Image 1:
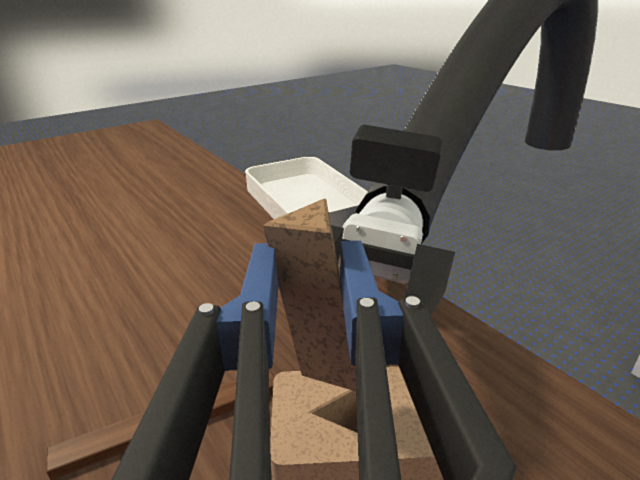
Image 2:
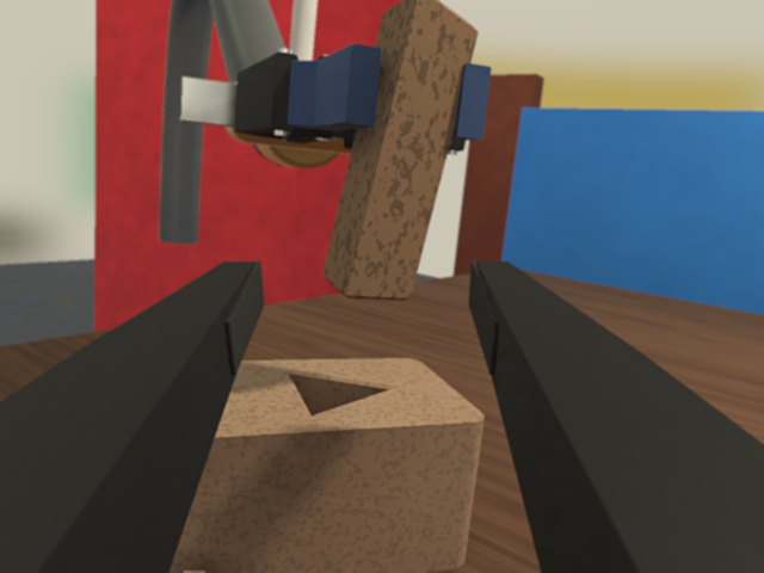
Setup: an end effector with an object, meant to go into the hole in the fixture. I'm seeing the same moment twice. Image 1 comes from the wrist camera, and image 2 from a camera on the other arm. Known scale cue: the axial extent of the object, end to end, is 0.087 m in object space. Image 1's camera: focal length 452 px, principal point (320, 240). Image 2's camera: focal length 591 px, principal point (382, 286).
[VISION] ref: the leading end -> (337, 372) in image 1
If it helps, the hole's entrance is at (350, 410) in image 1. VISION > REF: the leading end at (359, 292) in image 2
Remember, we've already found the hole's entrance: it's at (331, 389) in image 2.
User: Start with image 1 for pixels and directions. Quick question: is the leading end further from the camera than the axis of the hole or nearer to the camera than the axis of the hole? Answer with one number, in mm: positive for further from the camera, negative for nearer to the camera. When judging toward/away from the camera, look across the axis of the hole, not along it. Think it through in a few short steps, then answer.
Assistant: Image 1: leading end at (337, 372), hole at (350, 410)
Image 2: leading end at (359, 292), hole at (331, 389)
Let g be the gap along the axis, d the offset away from image 1's camera, and s the offset to the right in image 1
s ≈ -6.8 mm
In image 1 it looks 17.1 mm out along the axis: 0.63 g + 0.77 d + 0.02 s = 17.1
In image 2 it looks 30.5 mm out along the axis: 0.93 g - 0.35 d - 0.06 s = 30.5
Solving: g = 31.2 mm, d = -3.1 mm
Answer: -3.1
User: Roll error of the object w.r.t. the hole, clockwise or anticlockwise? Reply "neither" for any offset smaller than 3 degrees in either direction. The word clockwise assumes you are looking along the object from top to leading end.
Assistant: neither
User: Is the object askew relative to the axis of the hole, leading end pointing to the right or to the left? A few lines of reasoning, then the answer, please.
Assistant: Leading end at (337, 372)
50 mm back along its center line: (321, 290)
If it were straight, that would be at (338, 289)
The difference has a component of 17.3 px to the left
At about 2.3 px/mm, that's 17.3 / 2.3 = 7.5 mm
Its top leans asin(7.5 / 50) = 9° that way, so its leading end points to the right
Answer: right
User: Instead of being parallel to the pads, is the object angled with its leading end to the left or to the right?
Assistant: right
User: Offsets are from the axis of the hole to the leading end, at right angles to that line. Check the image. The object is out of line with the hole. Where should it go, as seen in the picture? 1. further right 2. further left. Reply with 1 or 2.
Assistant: 1
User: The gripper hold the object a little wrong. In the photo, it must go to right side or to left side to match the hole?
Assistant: Right side
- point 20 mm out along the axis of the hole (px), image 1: (350, 383)
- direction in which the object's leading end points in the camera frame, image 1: [0.16, 0.85, 0.50]
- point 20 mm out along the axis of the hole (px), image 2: (336, 328)
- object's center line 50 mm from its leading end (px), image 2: (397, 134)
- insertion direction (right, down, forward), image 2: [-0.10, 0.98, 0.19]
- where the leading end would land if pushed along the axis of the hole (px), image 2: (350, 385)
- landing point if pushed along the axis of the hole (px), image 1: (337, 414)
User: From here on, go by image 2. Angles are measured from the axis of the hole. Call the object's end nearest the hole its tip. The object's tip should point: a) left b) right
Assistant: b
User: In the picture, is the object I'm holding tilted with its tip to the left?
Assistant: Yes
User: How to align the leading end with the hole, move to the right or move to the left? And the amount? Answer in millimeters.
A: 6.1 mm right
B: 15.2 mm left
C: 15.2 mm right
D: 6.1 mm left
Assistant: D
